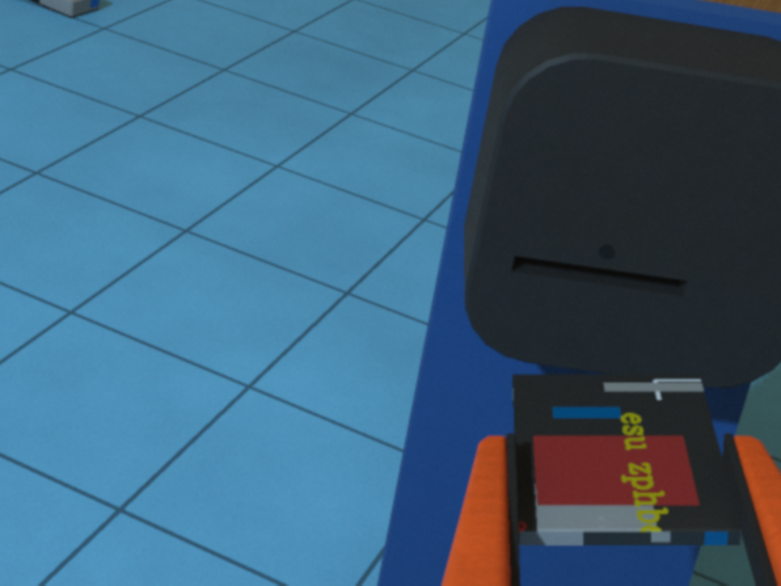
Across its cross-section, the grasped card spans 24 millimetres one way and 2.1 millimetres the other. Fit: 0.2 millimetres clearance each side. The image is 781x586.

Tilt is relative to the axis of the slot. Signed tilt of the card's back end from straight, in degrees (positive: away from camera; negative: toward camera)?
-5°

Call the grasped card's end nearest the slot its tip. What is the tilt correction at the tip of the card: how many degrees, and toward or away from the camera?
5° toward the camera

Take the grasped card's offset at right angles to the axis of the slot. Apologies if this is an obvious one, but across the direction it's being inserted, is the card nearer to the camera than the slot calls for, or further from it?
further

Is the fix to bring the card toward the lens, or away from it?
Toward the lens, 5 mm.

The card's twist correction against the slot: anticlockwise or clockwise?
The twist correction is clockwise.

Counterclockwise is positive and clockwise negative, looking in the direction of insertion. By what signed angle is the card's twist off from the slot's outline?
+10°

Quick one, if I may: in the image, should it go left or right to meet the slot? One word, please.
right

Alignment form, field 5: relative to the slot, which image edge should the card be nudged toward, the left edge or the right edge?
Right edge
